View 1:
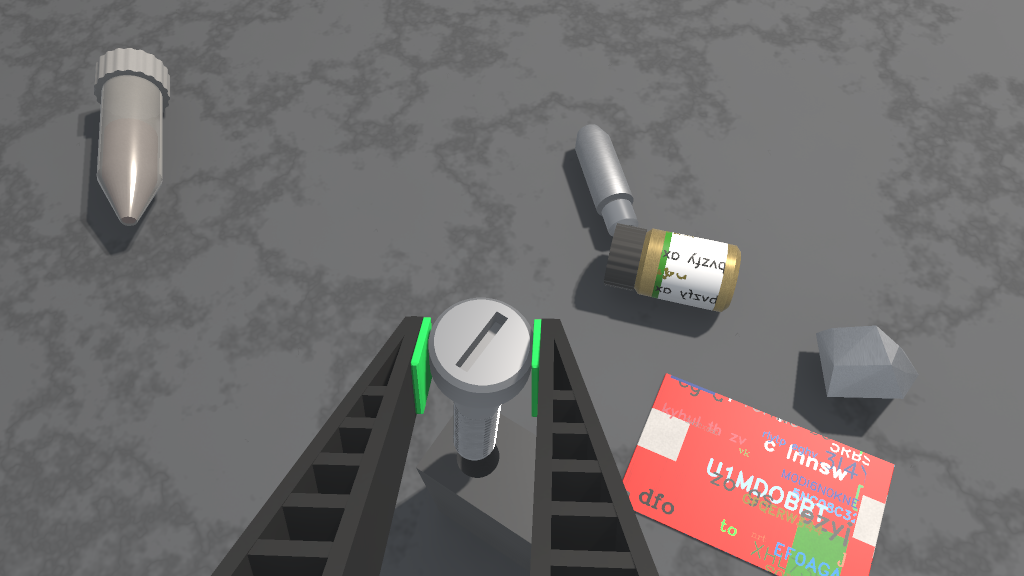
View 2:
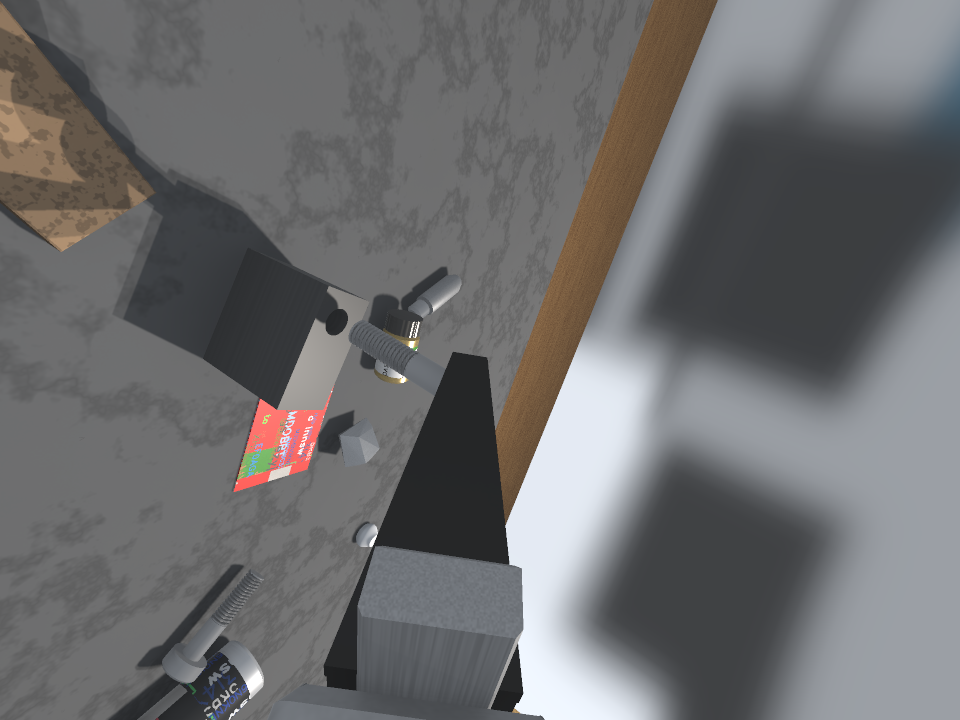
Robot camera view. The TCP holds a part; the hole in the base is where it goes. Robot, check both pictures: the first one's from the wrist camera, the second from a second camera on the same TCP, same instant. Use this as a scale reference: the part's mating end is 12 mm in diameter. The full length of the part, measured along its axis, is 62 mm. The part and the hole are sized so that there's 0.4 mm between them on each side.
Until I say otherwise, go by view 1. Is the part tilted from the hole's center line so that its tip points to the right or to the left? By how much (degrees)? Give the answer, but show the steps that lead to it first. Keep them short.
Tip at (474, 440)
50 mm back along its center line: (480, 365)
If it were straight, that would be at (455, 370)
The difference has a component of 25.5 px to the right
At about 4.46 px/mm, that's 25.5 / 4.46 = 5.7 mm
Its back end leans asin(5.7 / 50) = 7° that way, so its tip points to the left
Answer: left, 7 degrees
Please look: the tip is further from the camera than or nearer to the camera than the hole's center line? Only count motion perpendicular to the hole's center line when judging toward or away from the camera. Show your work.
View 1: tip at (474, 440), hole at (478, 456)
View 2: tip at (358, 331), hole at (336, 322)
Let g be the gap along the axis, d the offset away from view 1's camera, and s the offset to the right in view 1
s ≈ 0.2 mm
In view 1 it looks 4.4 mm out along the axis: 0.3 g + 0.95 d = 4.4
In view 2 it looks 9.4 mm out along the axis: 0.74 g + 0.36 d + 0.56 s = 9.4
Solving: g = 12.2 mm, d = 0.8 mm
Answer: further
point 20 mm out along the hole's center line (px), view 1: (472, 434)
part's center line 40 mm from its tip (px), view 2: (430, 376)
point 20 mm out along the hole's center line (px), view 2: (369, 339)
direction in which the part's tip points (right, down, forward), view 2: [-0.83, -0.47, 0.31]
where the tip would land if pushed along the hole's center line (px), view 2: (338, 321)
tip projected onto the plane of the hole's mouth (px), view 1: (477, 453)
